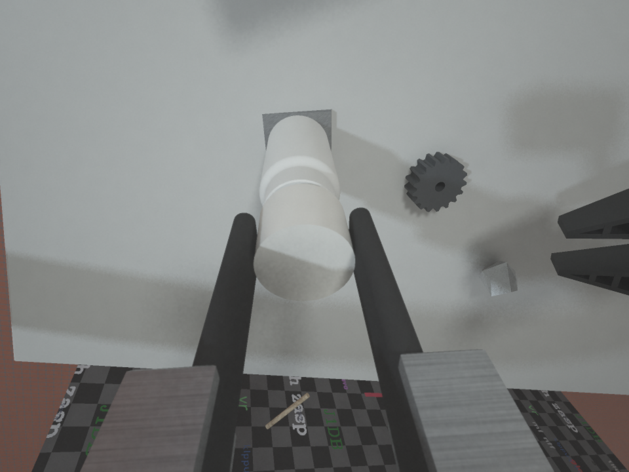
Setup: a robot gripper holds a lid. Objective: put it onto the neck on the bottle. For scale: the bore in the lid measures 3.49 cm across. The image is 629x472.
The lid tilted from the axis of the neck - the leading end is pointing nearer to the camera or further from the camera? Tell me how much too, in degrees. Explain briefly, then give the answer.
If it were straight, the lid would be seen about 32° from end-on
It's seen about 34° from end-on
Its tail end leans 34 - 32 = 2° further from the camera, so its leading end points nearer to the camera
Final answer: 2° nearer

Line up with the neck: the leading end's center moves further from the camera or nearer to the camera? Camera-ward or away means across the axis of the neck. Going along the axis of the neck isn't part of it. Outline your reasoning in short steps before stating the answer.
Leading end at [302, 221], neck at [300, 214]
Gap along the axis ≈ 0.9 mm
Pushed straight on, it lands at [302, 220]
Its miss has a component of 5.7 px further from the camera
Scale that way ≈ 1.93 px/mm
Offset = 5.7 / 1.93 = 3.0 mm
Final answer: nearer

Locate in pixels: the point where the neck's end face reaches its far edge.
[302, 244]

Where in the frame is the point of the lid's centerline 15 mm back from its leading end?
[303, 242]

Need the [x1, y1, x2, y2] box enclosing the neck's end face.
[264, 181, 336, 244]

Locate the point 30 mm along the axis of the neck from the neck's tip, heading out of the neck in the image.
[302, 256]

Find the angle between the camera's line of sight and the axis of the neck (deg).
31

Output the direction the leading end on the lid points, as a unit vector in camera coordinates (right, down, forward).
[-0.06, -0.59, 0.81]

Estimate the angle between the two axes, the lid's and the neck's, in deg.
2
